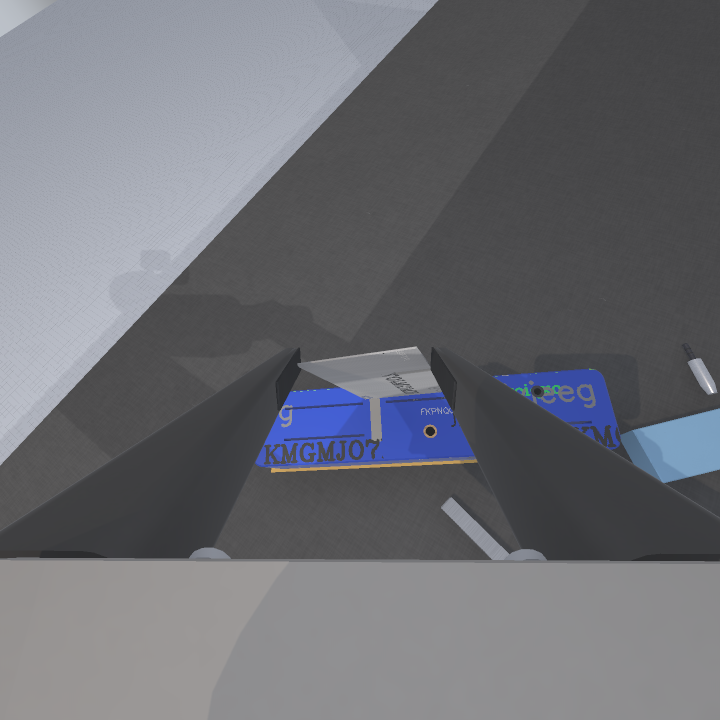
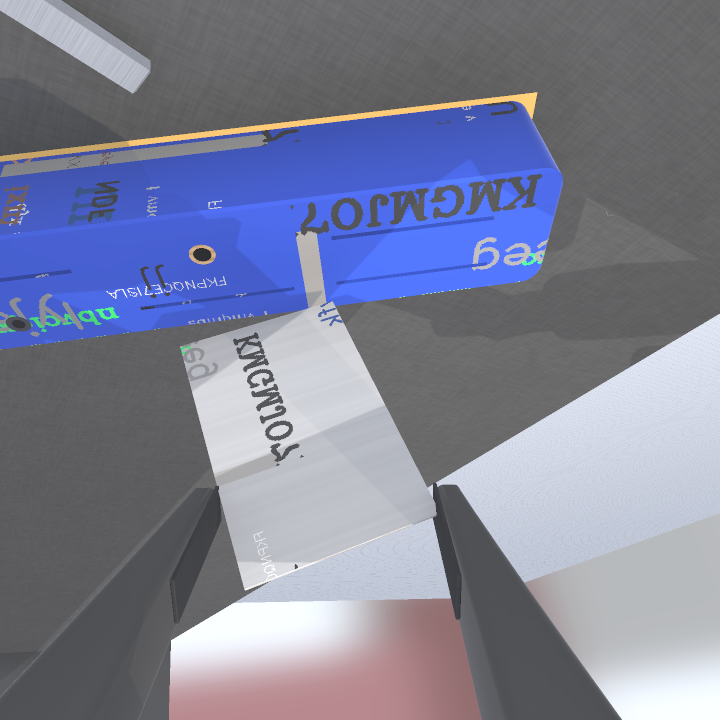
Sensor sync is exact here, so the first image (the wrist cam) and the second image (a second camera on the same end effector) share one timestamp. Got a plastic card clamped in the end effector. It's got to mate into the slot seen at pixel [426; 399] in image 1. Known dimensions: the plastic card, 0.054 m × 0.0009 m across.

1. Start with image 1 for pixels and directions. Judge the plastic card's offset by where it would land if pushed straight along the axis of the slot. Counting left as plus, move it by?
-14.0 mm

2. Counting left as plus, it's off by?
14.0 mm

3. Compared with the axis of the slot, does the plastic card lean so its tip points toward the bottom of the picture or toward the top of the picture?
Up

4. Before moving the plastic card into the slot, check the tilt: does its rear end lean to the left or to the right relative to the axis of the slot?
Left

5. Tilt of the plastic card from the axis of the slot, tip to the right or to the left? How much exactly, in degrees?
14° right
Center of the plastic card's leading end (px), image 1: (405, 394)
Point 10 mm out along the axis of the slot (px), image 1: (427, 395)
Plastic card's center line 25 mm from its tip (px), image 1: (393, 386)
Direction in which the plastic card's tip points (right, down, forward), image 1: [0.37, 0.27, 0.89]
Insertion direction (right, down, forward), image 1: [0.13, 0.33, 0.94]
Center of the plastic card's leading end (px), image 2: (258, 323)
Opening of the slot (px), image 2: (217, 298)
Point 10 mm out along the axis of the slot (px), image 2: (217, 319)
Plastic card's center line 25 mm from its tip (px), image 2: (279, 377)
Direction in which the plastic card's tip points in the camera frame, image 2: [-0.36, -0.72, 0.59]
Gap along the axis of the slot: 13.8 mm
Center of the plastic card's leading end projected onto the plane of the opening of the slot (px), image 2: (257, 294)
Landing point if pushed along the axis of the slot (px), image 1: (405, 399)

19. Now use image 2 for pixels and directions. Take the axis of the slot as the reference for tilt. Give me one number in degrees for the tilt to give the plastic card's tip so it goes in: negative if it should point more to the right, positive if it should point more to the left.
-13°
